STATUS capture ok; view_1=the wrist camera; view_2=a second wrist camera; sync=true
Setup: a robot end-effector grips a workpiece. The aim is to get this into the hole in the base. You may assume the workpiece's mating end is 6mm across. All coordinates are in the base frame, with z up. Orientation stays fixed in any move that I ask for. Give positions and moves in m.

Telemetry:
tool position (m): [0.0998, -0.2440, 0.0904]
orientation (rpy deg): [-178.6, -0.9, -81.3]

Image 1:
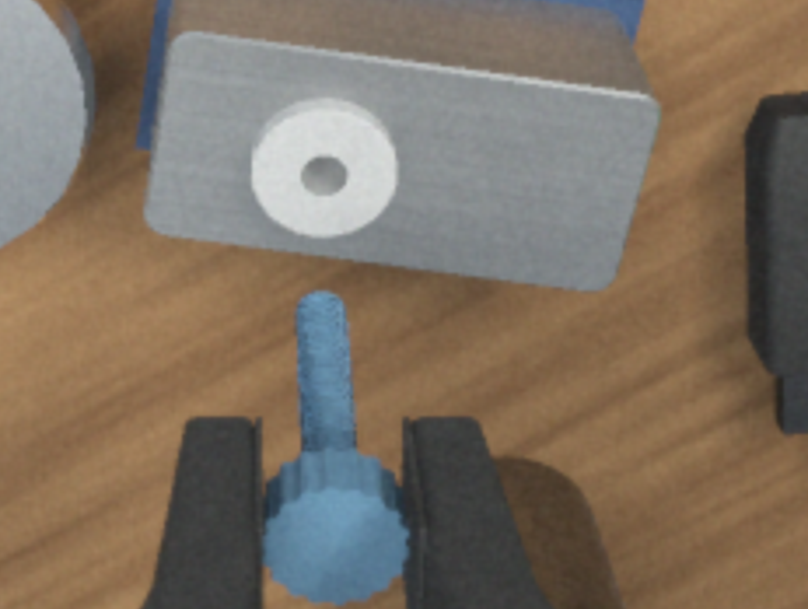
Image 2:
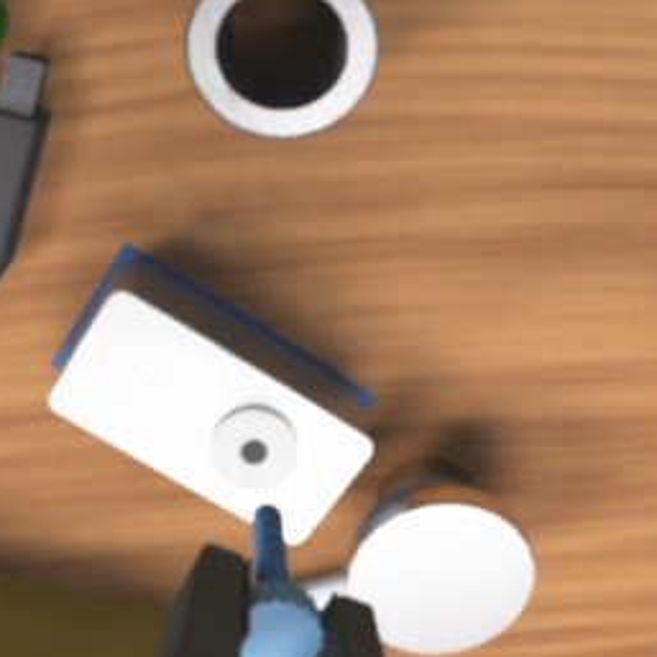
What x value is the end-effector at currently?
0.0998
